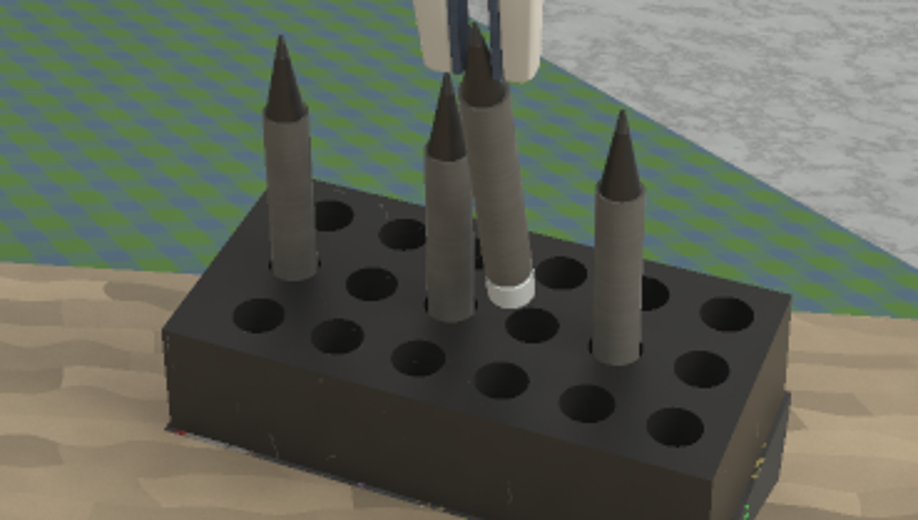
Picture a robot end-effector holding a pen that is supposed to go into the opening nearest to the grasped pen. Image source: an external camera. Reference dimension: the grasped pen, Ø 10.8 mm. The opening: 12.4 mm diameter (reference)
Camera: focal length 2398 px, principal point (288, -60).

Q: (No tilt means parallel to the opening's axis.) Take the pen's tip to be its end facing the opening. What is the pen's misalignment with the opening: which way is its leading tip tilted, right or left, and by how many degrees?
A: Right, 5 degrees
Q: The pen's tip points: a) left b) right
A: b
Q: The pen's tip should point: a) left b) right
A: a
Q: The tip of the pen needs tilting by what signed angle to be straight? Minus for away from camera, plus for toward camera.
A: +15°
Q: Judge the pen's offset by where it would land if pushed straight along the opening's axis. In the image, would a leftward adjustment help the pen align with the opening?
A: No
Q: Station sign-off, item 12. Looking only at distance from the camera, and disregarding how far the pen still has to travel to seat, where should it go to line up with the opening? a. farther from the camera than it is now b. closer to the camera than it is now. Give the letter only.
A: a
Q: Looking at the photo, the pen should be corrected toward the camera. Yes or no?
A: No
